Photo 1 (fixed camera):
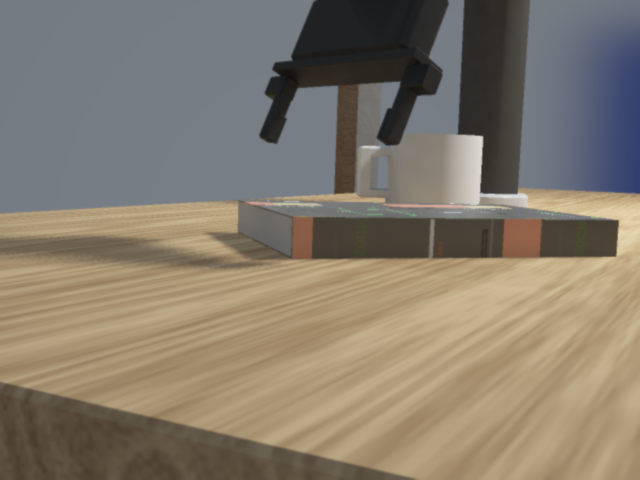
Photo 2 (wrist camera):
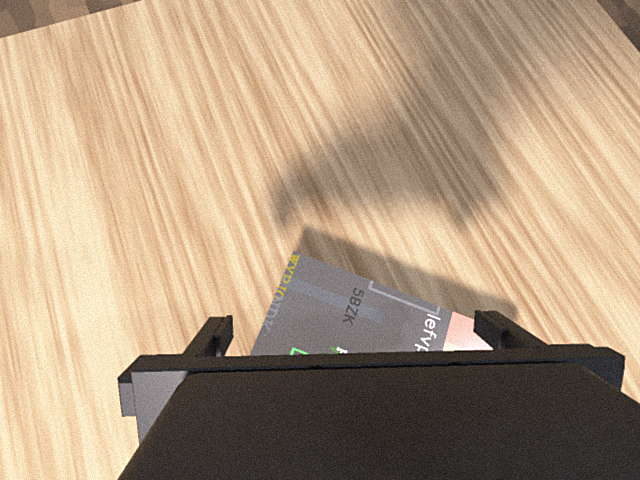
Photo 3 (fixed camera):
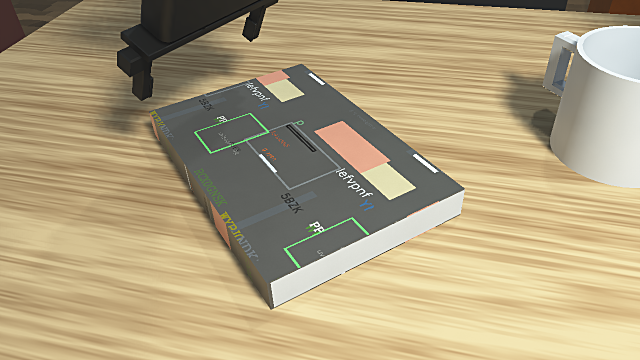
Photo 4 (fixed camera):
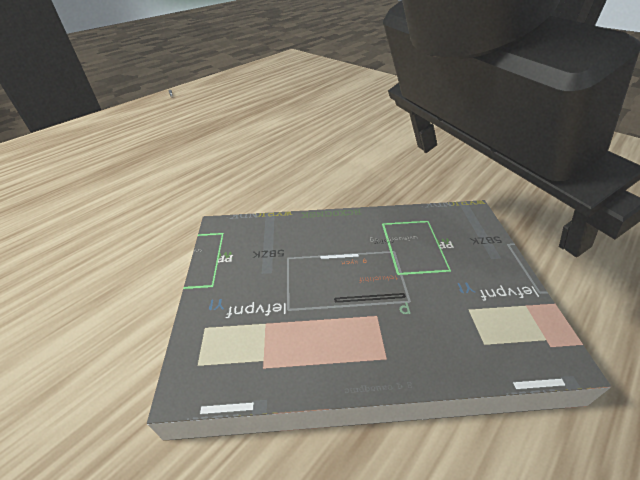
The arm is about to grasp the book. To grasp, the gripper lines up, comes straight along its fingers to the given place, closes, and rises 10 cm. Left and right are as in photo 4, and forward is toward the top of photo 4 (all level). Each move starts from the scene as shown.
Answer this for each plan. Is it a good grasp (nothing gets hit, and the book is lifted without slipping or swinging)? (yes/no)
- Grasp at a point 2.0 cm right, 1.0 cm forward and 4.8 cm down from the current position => no
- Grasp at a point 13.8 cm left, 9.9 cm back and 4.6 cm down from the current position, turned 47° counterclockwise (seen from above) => no
